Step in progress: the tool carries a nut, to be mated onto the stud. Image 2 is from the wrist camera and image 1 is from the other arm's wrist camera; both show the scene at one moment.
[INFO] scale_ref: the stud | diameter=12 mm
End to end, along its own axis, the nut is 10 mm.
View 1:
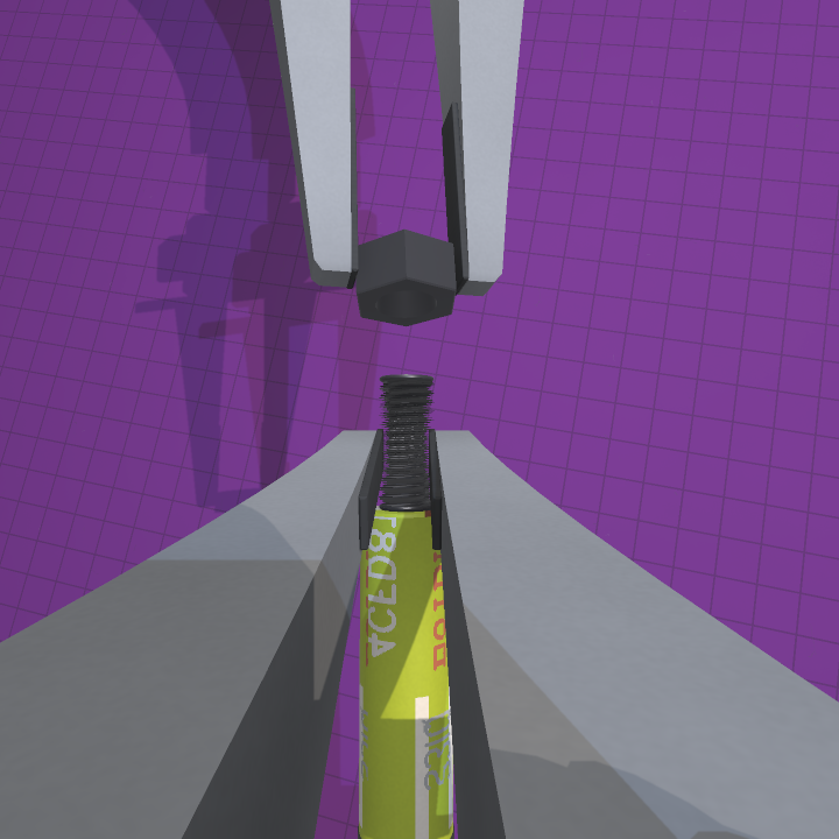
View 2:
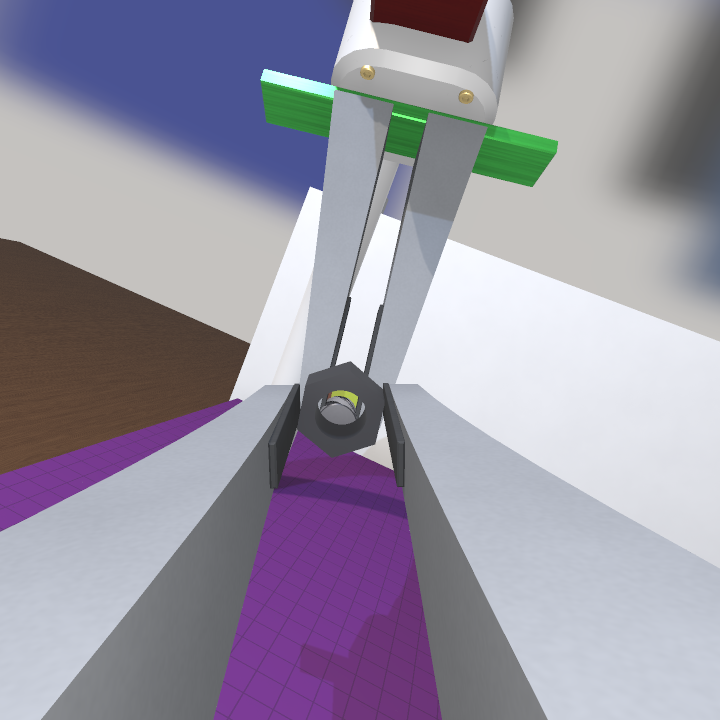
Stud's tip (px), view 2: (336, 424)
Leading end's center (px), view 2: (341, 401)
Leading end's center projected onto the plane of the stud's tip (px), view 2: (342, 397)
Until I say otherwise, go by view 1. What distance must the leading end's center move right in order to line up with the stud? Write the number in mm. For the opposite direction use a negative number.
0.1
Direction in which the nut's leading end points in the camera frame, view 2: [-0.01, -0.22, 0.98]
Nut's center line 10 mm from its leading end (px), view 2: (340, 415)
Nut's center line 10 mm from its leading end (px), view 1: (404, 260)
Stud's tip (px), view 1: (406, 377)
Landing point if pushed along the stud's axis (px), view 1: (406, 373)
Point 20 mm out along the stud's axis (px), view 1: (406, 283)
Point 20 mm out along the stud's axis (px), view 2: (334, 434)
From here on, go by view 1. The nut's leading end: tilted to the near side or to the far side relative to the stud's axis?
Near side
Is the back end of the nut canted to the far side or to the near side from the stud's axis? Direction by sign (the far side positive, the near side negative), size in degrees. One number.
13
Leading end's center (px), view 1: (406, 304)
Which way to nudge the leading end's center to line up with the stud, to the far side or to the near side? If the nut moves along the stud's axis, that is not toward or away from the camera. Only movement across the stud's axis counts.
Far side
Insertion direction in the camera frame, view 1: [0.00, 1.00, -0.05]
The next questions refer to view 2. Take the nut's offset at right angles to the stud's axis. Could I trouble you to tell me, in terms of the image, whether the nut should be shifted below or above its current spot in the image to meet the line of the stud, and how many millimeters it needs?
Below, 7.5 mm
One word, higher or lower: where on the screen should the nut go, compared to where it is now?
lower
